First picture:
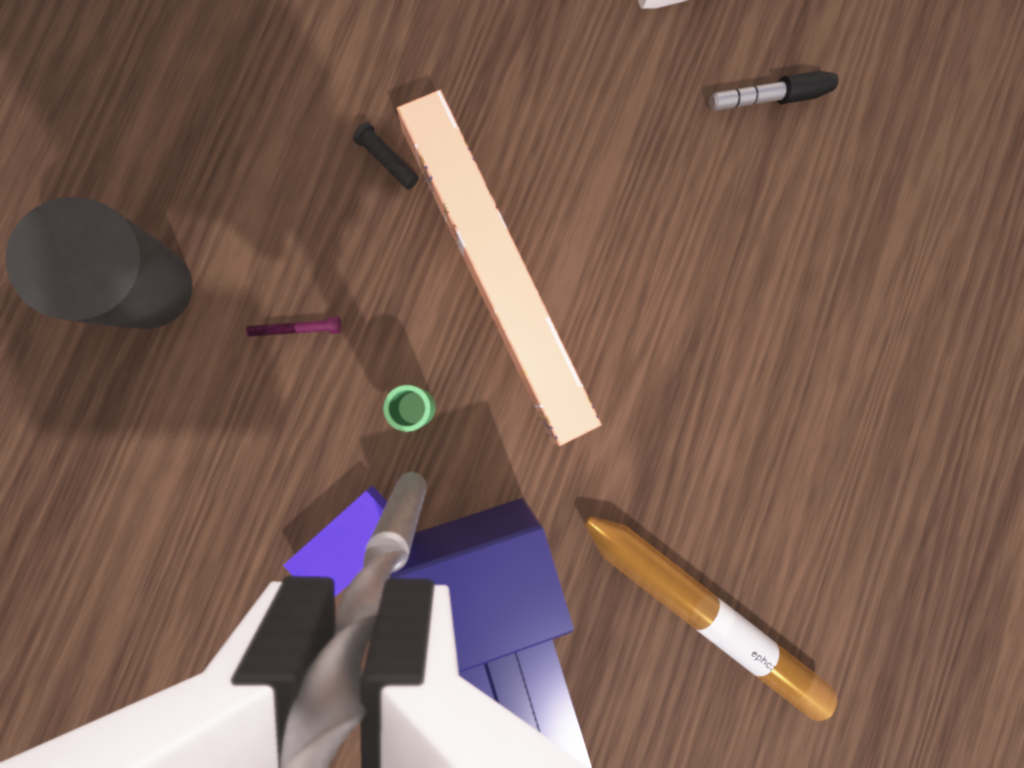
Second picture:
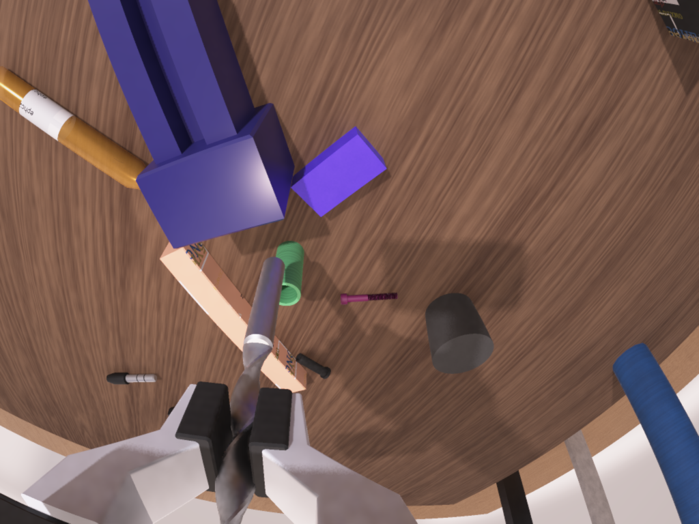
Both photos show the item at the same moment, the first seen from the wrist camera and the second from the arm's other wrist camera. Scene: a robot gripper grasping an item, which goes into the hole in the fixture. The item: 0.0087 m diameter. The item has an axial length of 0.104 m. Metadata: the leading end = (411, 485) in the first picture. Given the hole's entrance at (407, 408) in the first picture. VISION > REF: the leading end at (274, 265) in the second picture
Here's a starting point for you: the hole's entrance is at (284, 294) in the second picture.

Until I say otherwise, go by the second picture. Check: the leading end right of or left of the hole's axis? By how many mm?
Left, 6.2 mm

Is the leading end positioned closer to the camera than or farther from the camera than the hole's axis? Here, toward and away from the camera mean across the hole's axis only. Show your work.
Leading end at (274, 265), hole at (284, 294)
Gap along the axis ≈ 7.6 mm
Pushed straight in, it lands at (276, 253)
Its miss has a component of 38.8 px closer to the camera
Scale that way ≈ 1.79 px/mm
Offset = 38.8 / 1.79 = 21.7 mm
Answer: Closer

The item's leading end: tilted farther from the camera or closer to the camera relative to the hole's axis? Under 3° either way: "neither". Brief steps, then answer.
If it were straight, the item would be seen about 39° from end-on
It's seen about 31° from end-on
Its back end leans 39 - 31 = 8° closer to the camera, so its leading end points farther from the camera
Answer: Farther

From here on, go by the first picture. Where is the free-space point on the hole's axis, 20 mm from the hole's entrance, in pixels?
(399, 408)

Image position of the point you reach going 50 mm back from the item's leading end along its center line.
(383, 561)

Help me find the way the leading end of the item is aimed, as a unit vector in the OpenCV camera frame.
[-0.08, -0.10, 0.99]

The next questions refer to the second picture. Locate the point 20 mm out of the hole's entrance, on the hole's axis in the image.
(281, 327)

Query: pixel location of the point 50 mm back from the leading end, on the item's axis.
(256, 355)

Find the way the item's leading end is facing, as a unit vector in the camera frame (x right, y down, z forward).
[-0.06, -0.49, 0.87]

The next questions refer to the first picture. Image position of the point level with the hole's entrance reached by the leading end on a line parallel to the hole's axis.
(414, 481)

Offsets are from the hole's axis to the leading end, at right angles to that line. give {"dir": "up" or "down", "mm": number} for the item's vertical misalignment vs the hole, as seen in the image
{"dir": "down", "mm": 22.5}

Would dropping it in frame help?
No
